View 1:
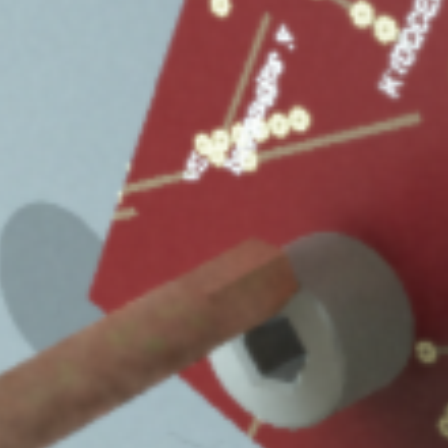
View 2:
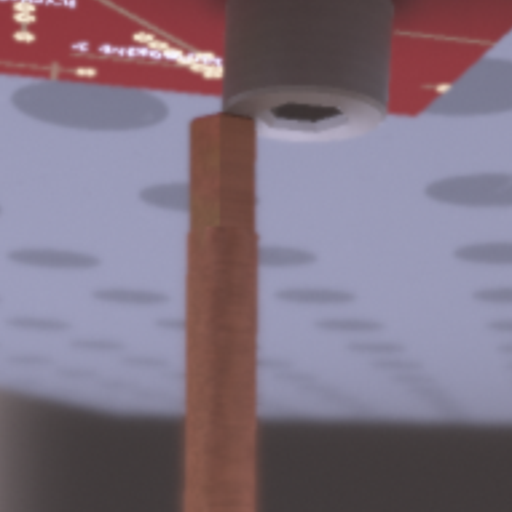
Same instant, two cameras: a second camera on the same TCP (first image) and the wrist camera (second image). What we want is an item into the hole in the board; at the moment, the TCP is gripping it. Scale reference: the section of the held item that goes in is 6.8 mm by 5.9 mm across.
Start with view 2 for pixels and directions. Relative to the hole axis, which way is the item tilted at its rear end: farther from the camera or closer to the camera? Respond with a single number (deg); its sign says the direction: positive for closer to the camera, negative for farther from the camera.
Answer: 1
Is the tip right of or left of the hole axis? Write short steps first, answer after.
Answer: Tip at (223, 122), hole at (303, 118)
Gap along the axis ≈ 0.3 mm
Pushed straight in, it lands at (223, 119)
Its miss has a component of 79.5 px left
Scale that way ≈ 10.98 px/mm
Offset = 79.5 / 10.98 = 7.2 mm
=> Left
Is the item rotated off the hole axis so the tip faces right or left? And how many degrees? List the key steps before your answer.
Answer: Tip at (223, 122)
30 mm back along its center line: (220, 453)
If it were straight, that would be at (209, 453)
The difference has a component of 11.1 px right
At about 10.48 px/mm, that's 11.1 / 10.48 = 1.1 mm
Its rear end leans asin(1.1 / 30) = 2° that way, so its tip points left
=> 2 degrees left
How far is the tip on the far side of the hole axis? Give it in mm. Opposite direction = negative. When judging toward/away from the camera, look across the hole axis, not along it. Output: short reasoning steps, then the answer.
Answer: View 2: tip at (223, 122), hole at (303, 118)
View 1: tip at (269, 273), hole at (268, 350)
Let g be the gap along the axis, d the offset away from view 2's camera, and s the offset to the right in view 2
s ≈ -7.2 mm
In view 2 it looks 0.6 mm out along the axis: 0.96 g + 0.29 d + 0.01 s = 0.6
In view 1 it looks -5.7 mm across the axis (down is positive): -0.77 d + 0.64 s = -5.7
Solving: g = 0.3 mm, d = 1.4 mm
=> 1.4
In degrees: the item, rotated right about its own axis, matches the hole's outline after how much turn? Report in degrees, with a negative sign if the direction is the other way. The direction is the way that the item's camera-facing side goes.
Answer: -15
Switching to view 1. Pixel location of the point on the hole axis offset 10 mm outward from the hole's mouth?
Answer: (186, 392)
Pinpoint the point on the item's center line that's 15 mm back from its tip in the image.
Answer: (143, 343)
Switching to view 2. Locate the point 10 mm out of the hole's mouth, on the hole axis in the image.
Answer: (297, 233)
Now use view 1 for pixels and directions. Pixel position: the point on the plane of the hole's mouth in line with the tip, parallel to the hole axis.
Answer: (271, 272)
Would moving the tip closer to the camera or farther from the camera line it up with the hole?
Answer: Farther
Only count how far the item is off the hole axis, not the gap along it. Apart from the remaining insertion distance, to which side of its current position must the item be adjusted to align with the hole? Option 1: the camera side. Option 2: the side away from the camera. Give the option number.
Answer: 2
